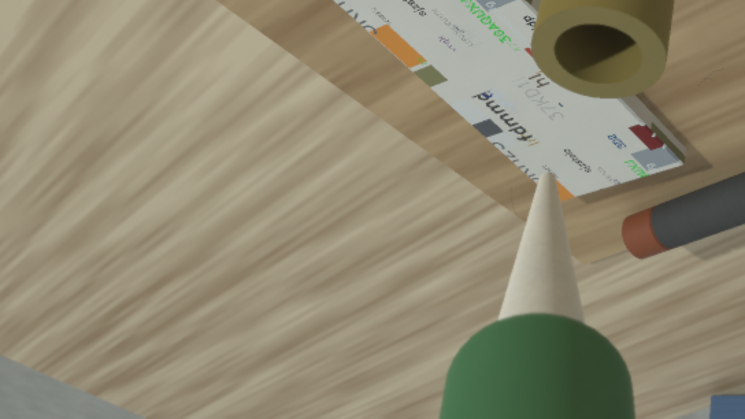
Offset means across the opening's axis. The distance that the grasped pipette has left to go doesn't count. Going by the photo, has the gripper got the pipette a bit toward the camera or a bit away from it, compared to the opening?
A bit away from the camera, 6 mm.

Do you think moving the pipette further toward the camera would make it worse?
No

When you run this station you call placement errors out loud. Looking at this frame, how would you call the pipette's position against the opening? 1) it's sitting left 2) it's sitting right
1

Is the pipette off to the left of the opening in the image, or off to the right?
It's off to the left.

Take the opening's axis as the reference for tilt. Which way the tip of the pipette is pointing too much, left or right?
It points too much to the left.

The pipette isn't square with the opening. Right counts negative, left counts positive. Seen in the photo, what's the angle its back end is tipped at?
-4°

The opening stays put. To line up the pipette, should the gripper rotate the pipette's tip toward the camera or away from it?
Rotate the tip 31° toward the camera.

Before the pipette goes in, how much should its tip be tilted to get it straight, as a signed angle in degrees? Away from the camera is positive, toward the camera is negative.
-31°

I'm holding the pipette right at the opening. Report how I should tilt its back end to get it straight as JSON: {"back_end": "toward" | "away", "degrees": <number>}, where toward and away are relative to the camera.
{"back_end": "away", "degrees": 31}
